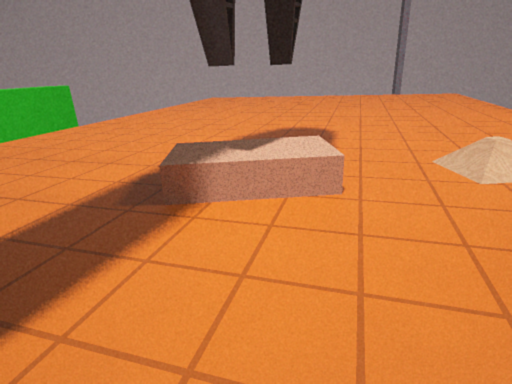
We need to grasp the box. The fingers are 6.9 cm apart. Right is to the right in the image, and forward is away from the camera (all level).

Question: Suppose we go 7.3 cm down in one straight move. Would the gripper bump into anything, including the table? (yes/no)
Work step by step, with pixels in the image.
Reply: Path of the gripper's tip: (255, 65) to (259, 169)
Height above the table: 8.1 cm to 0.8 cm
After 5.5 cm, a finger hits the box at (216, 157).
Answer: yes
